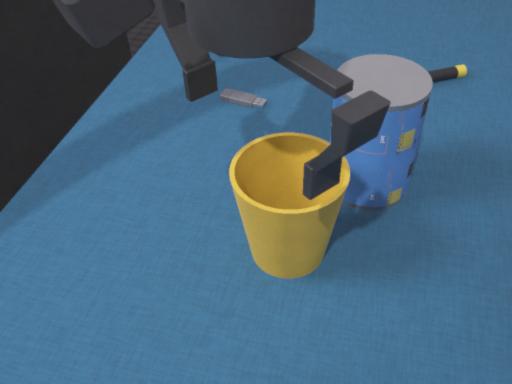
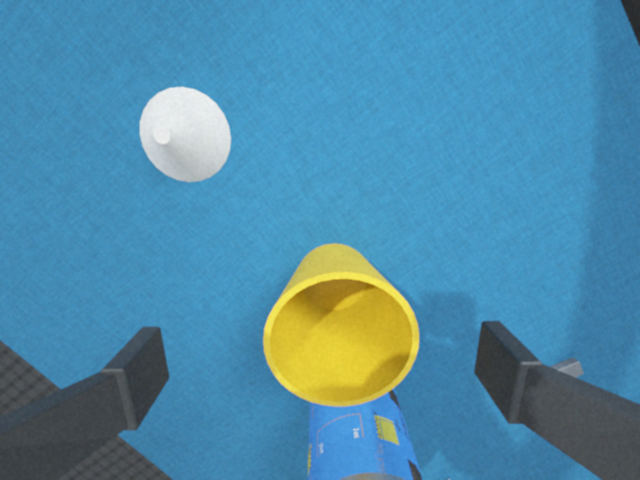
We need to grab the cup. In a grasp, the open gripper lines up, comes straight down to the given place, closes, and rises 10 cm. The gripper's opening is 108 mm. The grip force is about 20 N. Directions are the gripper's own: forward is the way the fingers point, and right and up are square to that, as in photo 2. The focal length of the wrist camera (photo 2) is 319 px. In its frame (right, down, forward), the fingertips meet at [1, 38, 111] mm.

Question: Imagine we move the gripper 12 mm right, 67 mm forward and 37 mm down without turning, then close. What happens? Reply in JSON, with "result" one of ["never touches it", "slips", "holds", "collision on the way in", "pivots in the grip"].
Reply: {"result": "holds"}

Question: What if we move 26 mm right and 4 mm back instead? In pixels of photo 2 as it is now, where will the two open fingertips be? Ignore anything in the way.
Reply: [237, 359] and [559, 353]

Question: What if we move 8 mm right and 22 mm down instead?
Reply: [197, 402] and [491, 397]

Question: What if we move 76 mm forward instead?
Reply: [226, 269] and [413, 265]

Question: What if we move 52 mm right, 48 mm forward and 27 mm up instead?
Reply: [314, 235] and [546, 232]

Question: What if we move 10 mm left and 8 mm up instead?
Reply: [133, 332] and [452, 326]

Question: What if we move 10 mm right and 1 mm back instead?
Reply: [192, 354] and [506, 349]

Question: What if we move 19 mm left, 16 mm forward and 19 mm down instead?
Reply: [145, 369] and [407, 364]

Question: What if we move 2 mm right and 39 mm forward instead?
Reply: [207, 299] and [440, 295]
